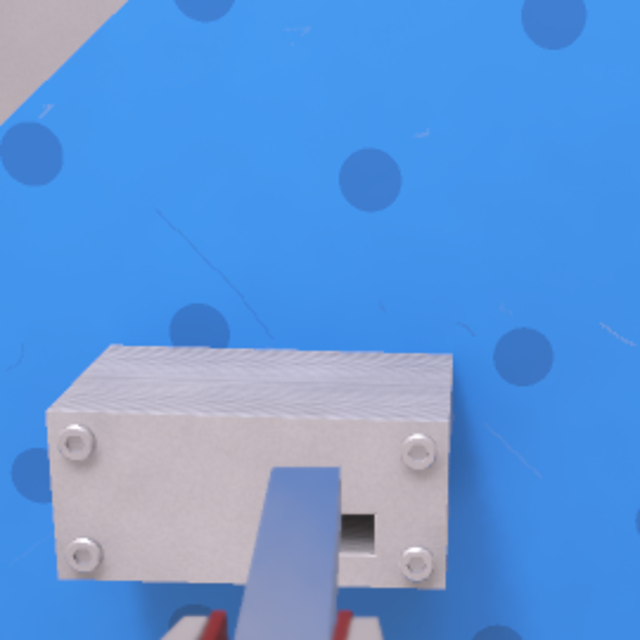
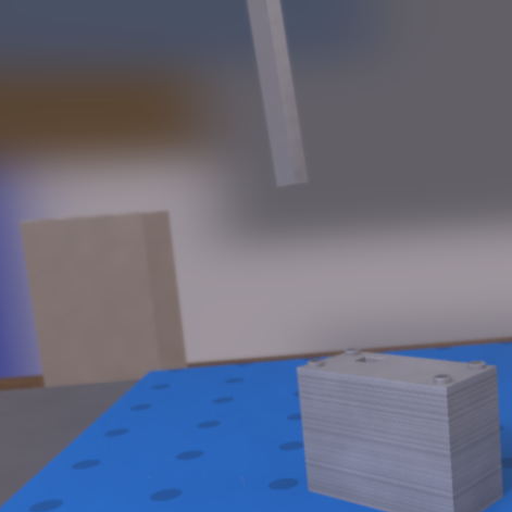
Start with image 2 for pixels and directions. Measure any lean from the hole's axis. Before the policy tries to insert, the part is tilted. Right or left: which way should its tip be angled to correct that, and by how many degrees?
Left, 3.9 degrees

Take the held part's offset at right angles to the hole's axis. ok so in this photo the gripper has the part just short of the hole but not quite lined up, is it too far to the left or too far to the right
too far to the left

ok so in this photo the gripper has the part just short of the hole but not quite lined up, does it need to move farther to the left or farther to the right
farther to the right

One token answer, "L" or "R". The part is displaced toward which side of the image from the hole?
L

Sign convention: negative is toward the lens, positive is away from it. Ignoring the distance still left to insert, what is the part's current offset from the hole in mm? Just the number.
-23.6

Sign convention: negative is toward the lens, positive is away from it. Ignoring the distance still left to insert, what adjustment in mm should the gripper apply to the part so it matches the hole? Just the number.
23.6
